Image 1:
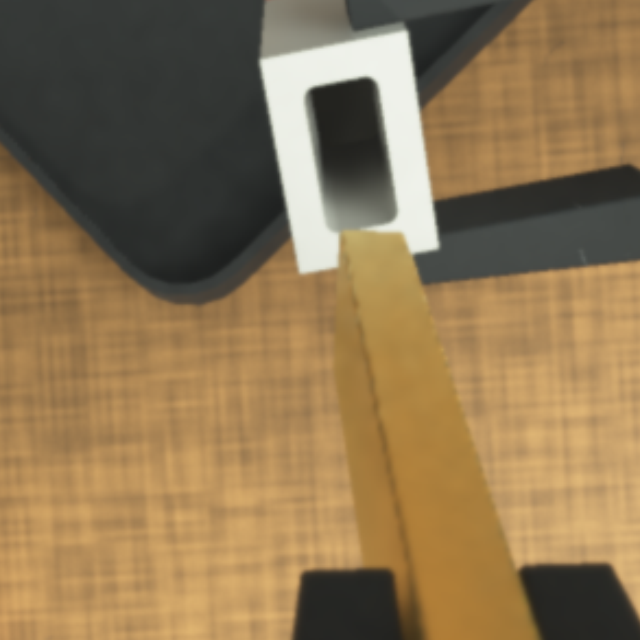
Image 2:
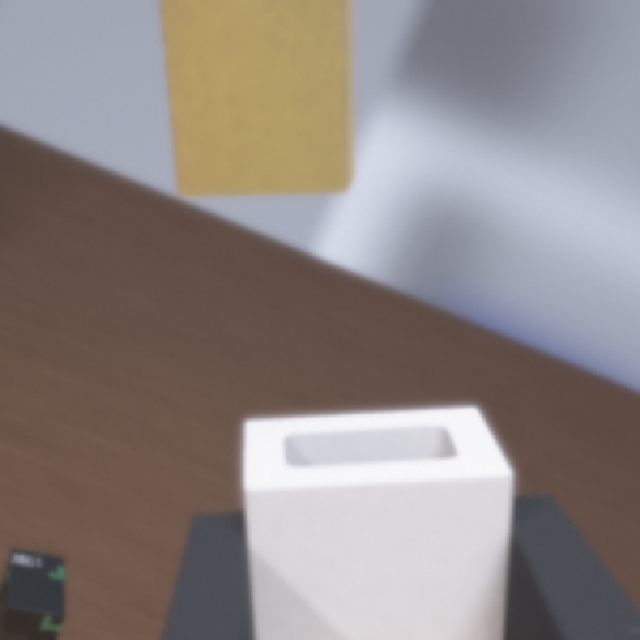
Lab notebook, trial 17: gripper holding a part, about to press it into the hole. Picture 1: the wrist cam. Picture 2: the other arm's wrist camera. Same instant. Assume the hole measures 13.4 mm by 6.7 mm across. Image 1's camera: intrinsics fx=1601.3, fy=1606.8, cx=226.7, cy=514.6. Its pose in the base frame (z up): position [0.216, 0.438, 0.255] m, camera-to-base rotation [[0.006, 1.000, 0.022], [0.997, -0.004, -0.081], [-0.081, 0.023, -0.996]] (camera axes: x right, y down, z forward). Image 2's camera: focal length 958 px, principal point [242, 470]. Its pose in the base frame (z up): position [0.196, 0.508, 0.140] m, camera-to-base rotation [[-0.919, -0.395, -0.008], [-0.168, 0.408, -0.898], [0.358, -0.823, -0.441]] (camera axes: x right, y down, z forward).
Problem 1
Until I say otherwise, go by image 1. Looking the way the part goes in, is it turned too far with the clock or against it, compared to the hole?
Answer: With it
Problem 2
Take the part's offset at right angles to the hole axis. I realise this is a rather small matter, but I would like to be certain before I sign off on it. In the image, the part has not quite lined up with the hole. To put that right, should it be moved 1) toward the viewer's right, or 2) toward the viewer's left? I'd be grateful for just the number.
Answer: 2
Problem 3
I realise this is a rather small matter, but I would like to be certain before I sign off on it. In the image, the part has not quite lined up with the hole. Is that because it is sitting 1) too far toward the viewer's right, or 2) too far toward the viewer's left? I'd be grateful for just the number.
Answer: 1
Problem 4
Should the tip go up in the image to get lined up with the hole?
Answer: yes
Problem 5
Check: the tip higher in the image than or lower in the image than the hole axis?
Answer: lower
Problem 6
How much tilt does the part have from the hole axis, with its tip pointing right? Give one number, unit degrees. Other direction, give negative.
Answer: -2
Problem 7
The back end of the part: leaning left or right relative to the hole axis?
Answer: right
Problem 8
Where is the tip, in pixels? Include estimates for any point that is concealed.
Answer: [368, 303]
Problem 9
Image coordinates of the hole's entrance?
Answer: [351, 156]
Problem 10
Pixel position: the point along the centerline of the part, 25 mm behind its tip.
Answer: [396, 424]
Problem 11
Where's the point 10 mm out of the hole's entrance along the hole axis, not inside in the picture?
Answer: [355, 185]
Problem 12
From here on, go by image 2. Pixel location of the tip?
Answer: [266, 187]
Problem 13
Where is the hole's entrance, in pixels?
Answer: [368, 445]
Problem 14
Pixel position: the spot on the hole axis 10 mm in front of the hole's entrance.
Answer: [367, 323]
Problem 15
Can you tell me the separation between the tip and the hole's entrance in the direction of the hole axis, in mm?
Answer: 20.3
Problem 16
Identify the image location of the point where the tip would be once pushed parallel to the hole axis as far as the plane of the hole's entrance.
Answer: [281, 448]
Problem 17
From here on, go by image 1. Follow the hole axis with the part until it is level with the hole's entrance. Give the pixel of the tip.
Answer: [358, 231]
